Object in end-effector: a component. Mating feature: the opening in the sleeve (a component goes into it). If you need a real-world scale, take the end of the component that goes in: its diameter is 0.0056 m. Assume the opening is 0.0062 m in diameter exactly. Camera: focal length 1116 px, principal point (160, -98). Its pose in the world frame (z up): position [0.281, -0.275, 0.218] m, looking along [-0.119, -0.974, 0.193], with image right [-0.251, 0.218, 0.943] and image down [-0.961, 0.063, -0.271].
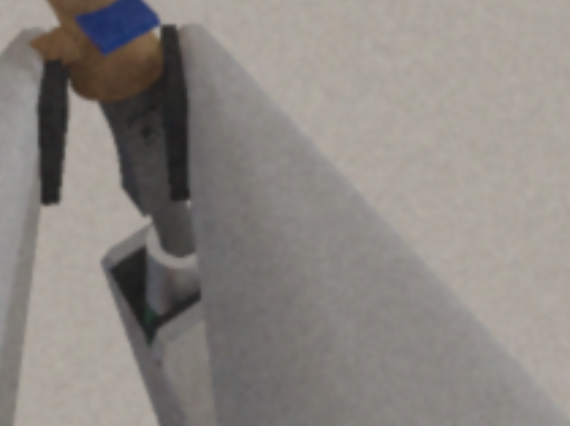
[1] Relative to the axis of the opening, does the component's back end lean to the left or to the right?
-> Left
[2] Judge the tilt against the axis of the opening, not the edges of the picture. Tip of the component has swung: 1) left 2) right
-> 2
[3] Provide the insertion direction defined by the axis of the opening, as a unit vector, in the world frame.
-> [-0.87, -0.48, -0.14]
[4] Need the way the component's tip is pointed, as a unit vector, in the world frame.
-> [-0.92, -0.39, 0.11]
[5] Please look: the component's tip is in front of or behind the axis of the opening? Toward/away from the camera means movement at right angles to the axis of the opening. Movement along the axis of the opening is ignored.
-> In front
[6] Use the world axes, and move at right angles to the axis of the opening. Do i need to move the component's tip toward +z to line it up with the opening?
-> Yes
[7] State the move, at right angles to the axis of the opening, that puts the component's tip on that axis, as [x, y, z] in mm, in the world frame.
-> [3.9, -8.0, 3.2]
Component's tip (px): (180, 241)
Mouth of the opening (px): (179, 241)
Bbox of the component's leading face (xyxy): [161, 225, 199, 257]
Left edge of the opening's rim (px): (159, 240)
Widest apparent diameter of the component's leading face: 39 px
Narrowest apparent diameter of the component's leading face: 30 px
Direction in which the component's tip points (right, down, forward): [0.25, 0.83, 0.51]
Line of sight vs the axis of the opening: 40 degrees
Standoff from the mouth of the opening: 11.2 mm
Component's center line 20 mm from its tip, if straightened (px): (184, 139)
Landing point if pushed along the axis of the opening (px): (178, 292)
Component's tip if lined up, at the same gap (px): (181, 190)
